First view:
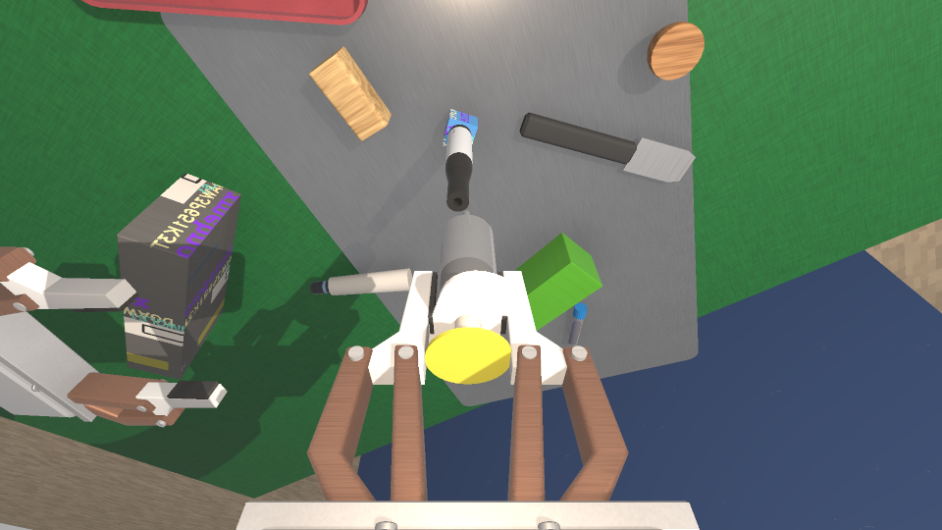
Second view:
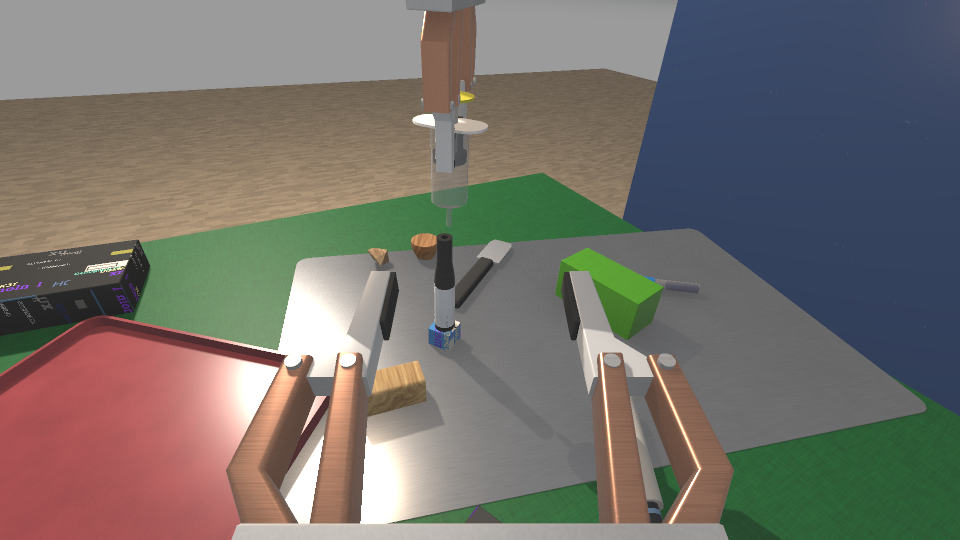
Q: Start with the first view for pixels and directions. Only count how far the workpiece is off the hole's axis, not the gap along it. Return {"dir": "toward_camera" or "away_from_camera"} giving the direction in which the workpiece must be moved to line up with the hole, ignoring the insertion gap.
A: {"dir": "toward_camera"}
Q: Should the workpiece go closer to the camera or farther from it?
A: Closer
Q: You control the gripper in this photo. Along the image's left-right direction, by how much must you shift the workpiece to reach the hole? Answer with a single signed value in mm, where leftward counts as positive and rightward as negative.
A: +4.1 mm
